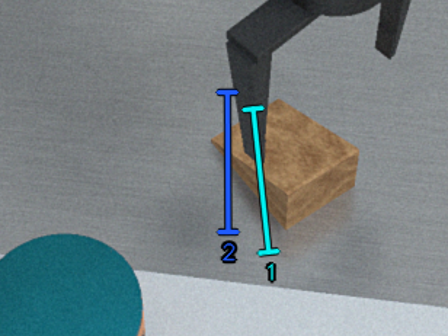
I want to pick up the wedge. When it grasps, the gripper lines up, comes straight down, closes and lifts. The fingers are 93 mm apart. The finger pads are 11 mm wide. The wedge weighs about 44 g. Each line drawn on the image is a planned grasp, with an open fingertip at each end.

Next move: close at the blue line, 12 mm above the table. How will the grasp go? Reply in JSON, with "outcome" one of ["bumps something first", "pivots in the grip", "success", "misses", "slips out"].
{"outcome": "slips out"}
